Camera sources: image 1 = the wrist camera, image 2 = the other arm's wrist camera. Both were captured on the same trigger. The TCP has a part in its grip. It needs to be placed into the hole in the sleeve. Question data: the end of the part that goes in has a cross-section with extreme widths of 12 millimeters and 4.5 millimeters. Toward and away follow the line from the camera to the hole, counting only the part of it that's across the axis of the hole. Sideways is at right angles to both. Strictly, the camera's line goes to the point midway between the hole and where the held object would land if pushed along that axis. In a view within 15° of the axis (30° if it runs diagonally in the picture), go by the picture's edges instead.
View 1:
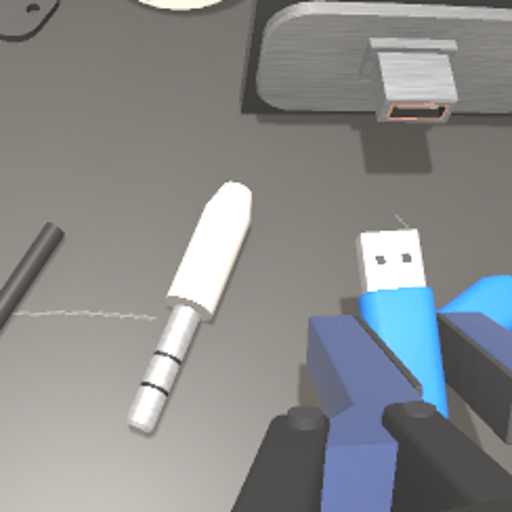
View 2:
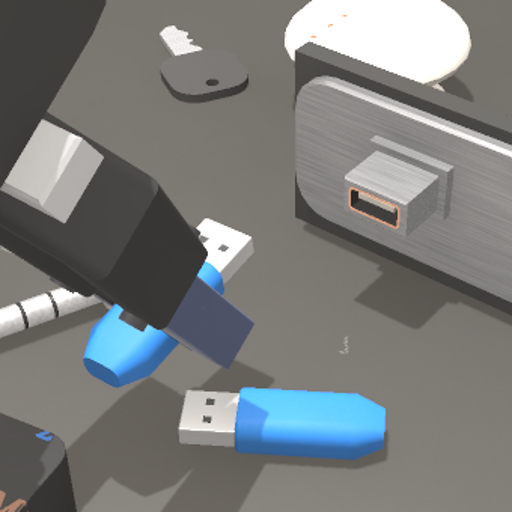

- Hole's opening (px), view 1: (417, 111)
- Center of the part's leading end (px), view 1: (386, 233)
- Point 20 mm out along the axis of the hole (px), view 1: (432, 190)
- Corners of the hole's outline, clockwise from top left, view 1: (393, 105), (446, 106), (440, 118), (388, 117)
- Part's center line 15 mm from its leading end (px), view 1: (396, 308)
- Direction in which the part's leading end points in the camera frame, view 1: [-0.06, -0.94, 0.33]
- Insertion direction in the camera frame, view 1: [0.00, -0.89, 0.47]
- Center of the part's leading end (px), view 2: (230, 234)
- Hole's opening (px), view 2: (373, 207)
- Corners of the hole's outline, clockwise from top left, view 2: (351, 188), (398, 208), (396, 227), (350, 206)
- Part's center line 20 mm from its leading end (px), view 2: (173, 295)
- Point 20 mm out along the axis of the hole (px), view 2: (320, 252)
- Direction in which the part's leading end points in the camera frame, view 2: [0.56, -0.67, 0.49]
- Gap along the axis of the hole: 33.3 mm
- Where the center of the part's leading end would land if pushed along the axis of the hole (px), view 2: (324, 161)
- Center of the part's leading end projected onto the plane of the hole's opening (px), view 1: (365, 94)
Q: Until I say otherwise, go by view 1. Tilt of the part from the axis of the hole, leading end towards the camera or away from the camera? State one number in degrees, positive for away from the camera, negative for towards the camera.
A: -9
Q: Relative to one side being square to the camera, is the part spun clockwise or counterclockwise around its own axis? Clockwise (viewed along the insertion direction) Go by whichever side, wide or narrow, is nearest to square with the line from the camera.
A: Clockwise
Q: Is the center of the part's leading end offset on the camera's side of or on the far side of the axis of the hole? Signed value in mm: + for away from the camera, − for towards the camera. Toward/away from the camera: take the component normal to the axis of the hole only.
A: -10.8
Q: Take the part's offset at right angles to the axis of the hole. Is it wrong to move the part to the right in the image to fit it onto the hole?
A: No
